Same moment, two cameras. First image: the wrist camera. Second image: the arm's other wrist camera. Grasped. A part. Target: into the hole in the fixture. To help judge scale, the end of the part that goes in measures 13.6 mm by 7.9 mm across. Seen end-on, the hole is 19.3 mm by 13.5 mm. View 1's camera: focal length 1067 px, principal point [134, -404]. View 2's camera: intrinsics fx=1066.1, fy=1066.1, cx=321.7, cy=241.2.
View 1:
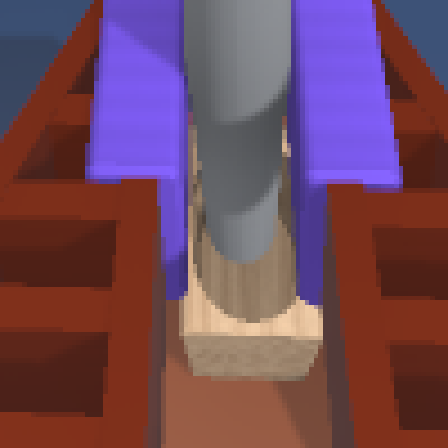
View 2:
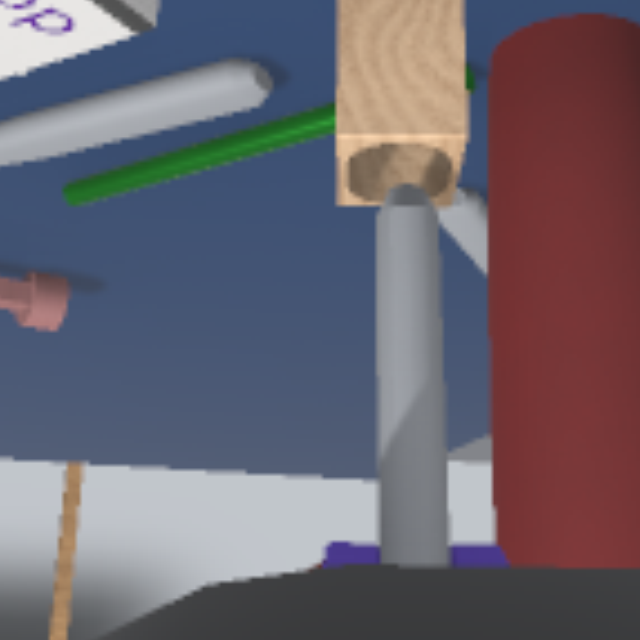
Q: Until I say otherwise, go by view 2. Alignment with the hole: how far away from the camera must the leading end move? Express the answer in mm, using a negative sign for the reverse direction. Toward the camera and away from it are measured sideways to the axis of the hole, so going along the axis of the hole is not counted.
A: -2

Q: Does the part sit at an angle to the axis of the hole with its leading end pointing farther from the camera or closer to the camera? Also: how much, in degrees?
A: closer, 0.4°

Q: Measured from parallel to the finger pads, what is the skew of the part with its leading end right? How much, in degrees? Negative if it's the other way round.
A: -0.5

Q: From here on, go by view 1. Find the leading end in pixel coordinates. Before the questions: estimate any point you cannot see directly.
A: [240, 203]

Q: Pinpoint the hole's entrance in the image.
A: [249, 224]

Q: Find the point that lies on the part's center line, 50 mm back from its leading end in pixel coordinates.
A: [237, 63]

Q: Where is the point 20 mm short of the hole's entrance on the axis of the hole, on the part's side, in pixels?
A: [251, 184]

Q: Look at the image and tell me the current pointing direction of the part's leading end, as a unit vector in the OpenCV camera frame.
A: [0.08, 0.66, 0.75]

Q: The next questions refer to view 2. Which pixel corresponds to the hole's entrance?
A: [398, 175]

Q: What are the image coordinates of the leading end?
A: [405, 196]

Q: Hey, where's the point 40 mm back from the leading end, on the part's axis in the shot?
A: [412, 508]

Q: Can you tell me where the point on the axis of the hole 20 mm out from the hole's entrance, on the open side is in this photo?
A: [400, 322]

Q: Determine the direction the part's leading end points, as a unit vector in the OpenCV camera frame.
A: [0.01, -0.93, 0.36]

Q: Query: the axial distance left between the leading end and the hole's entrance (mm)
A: 2 mm

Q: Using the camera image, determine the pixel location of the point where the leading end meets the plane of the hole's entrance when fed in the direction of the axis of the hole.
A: [405, 181]

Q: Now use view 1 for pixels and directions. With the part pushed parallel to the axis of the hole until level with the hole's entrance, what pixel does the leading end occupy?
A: [240, 207]
